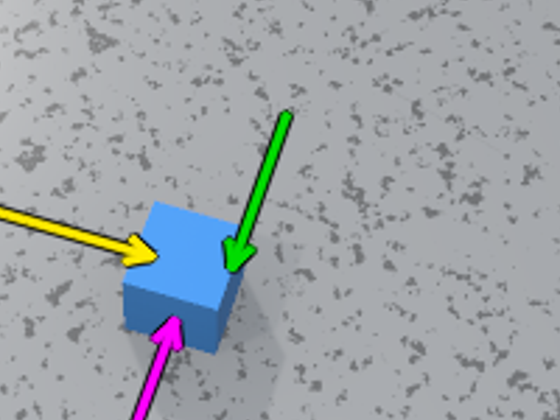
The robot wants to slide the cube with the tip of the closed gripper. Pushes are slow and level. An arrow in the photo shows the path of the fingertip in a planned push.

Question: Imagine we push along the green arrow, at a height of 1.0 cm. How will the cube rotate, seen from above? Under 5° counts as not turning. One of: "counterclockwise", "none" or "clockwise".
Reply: clockwise
